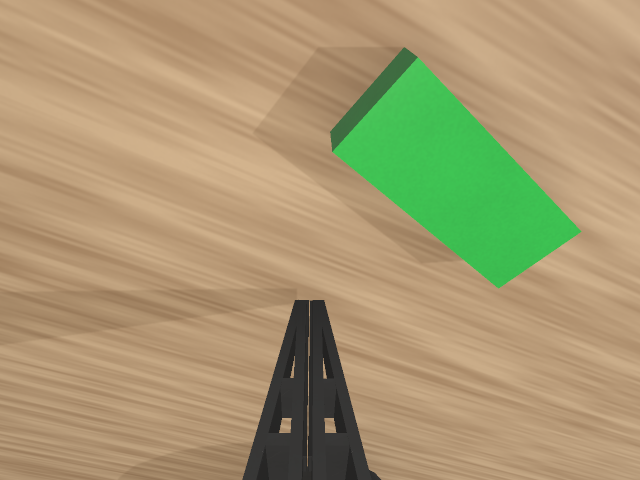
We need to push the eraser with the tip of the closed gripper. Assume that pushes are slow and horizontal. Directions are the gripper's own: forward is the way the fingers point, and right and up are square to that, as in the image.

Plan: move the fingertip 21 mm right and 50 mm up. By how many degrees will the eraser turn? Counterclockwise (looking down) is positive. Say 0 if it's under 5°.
-29

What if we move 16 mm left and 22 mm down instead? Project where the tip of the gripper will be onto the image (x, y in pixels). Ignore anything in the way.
(259, 356)

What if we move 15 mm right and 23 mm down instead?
(354, 358)
